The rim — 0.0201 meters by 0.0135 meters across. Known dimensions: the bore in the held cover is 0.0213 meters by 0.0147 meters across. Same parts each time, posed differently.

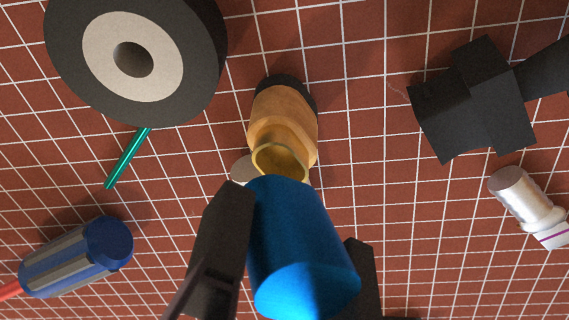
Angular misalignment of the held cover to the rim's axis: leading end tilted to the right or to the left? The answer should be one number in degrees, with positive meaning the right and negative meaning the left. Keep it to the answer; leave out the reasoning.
-17
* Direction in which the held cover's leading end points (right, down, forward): [-0.25, -0.56, 0.79]

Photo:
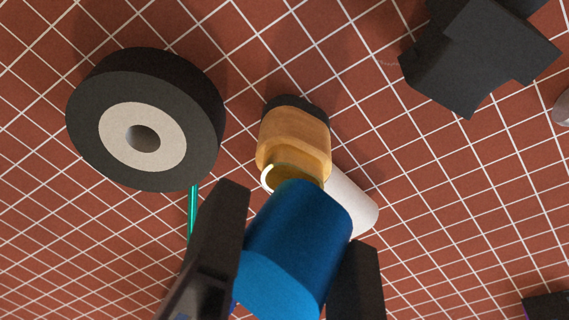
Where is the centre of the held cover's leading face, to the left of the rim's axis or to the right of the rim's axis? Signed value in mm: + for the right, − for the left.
6
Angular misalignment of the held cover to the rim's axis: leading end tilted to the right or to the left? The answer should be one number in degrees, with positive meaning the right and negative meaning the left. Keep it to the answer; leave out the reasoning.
19
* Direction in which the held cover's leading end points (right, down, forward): [0.37, -0.47, 0.80]

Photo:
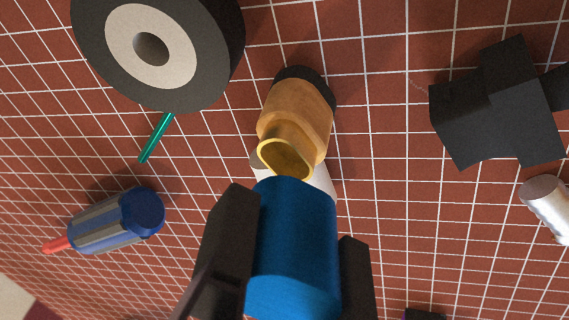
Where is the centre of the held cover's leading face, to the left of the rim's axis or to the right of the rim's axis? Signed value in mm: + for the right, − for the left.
6
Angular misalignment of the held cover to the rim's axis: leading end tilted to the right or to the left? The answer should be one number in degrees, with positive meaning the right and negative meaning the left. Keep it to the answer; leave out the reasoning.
-8
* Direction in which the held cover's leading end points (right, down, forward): [0.05, -0.65, 0.76]

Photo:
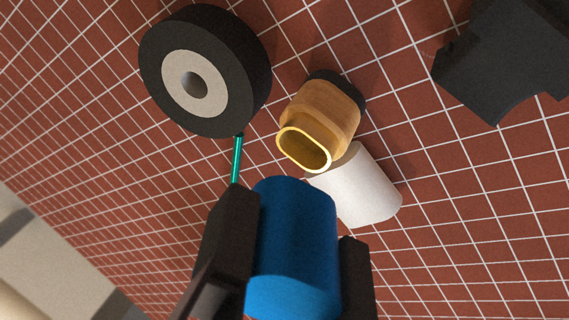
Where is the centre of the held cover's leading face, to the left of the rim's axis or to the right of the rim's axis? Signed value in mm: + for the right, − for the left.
5
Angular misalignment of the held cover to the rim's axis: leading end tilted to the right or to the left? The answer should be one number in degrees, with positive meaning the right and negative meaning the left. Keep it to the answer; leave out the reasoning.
-18
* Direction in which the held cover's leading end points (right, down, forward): [0.05, -0.65, 0.76]

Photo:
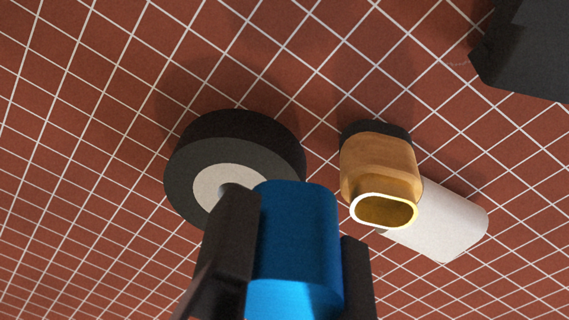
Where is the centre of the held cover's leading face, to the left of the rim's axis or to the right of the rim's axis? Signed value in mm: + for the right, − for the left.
-27
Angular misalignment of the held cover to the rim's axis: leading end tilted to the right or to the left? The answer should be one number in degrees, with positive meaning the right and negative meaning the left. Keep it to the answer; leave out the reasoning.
-2
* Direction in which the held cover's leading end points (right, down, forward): [0.05, -0.65, 0.76]

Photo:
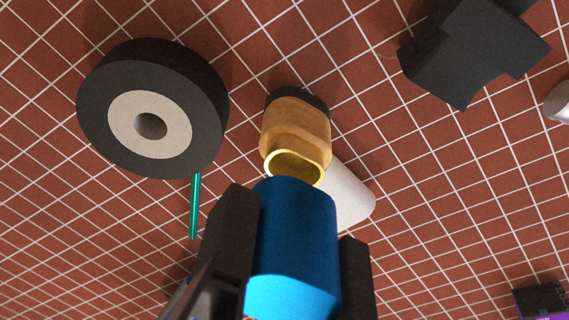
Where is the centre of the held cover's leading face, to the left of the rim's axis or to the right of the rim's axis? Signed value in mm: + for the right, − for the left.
0
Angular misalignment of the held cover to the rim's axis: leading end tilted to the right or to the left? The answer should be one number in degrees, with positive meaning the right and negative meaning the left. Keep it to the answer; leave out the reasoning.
0
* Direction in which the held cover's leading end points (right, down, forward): [0.05, -0.65, 0.76]

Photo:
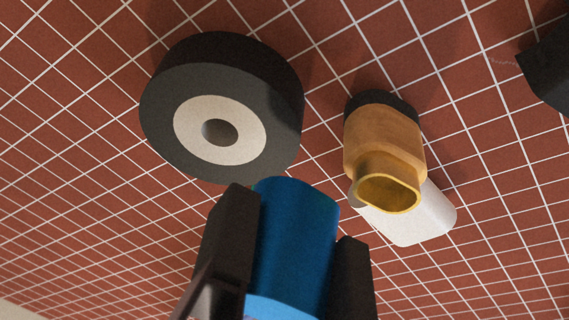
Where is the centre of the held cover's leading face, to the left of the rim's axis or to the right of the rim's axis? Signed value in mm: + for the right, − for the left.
-25
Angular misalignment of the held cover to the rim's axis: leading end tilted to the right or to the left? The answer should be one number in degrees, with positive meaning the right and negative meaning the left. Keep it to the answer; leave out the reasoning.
6
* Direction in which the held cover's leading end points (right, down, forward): [0.20, -0.80, 0.56]

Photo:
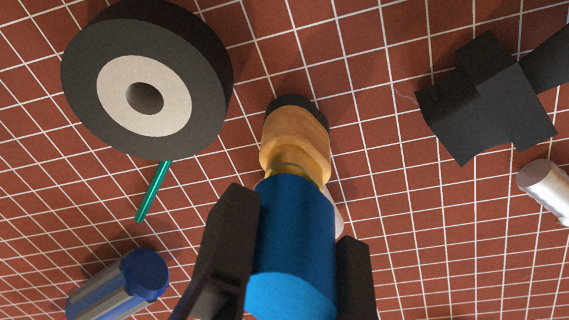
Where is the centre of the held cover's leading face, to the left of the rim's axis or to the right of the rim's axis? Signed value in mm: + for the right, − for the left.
0
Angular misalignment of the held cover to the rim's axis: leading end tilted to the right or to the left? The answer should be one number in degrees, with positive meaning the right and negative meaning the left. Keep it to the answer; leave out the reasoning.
1
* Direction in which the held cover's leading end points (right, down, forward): [0.07, -0.64, 0.76]
